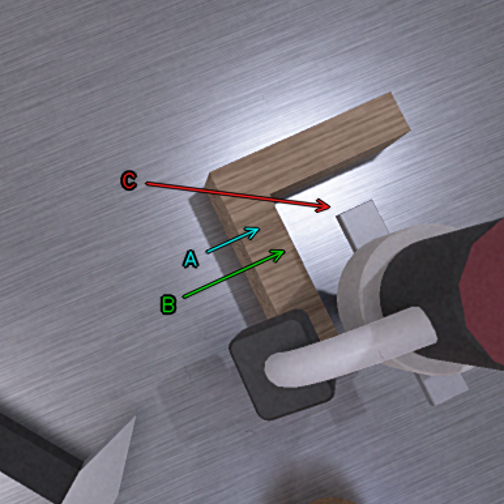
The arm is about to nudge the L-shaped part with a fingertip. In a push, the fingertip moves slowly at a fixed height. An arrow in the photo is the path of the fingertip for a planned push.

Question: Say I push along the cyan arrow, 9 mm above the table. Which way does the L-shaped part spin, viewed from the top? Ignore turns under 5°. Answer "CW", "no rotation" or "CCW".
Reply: no rotation

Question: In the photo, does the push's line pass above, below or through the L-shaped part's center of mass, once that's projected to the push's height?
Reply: Through it
